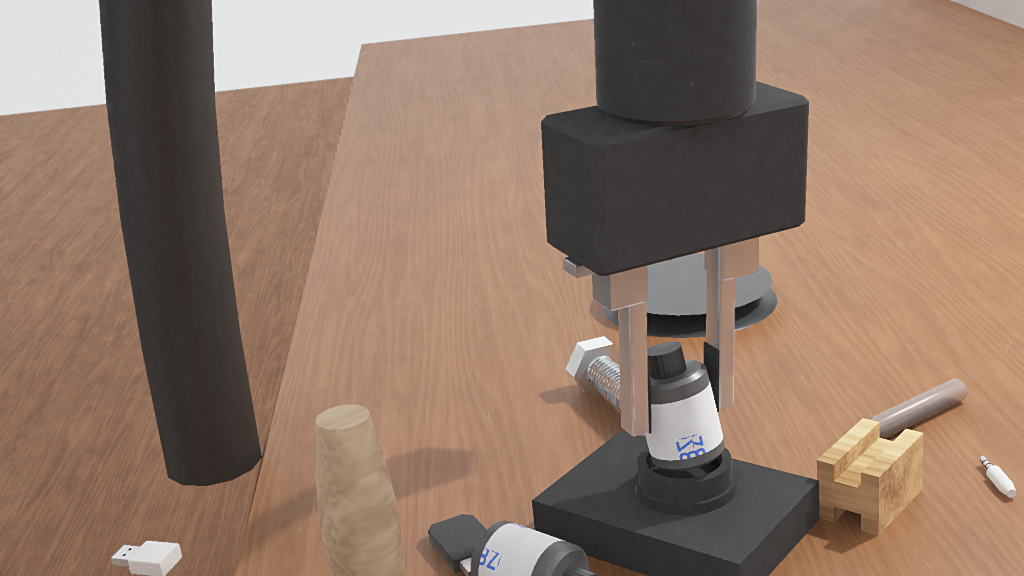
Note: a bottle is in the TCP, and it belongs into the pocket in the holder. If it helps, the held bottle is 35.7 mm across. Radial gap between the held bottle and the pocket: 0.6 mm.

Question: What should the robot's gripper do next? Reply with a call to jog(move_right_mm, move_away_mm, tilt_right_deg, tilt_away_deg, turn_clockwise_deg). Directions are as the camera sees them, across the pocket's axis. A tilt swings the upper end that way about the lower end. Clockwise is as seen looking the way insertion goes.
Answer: jog(-2.6, 3.2, 10, -6, 0)
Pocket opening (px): (684, 459)
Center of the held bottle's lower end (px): (689, 456)
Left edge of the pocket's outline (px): (645, 460)
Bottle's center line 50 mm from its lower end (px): (665, 360)
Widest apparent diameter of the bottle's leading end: 66 px
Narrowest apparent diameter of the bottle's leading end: 26 px
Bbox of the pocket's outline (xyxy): [646, 440, 722, 478]
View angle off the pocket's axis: 61°
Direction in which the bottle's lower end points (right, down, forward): [0.26, 0.94, 0.24]
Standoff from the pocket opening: 3.4 mm
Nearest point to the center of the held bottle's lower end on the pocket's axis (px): (683, 453)
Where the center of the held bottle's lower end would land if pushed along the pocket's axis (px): (689, 462)
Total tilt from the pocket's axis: 12°
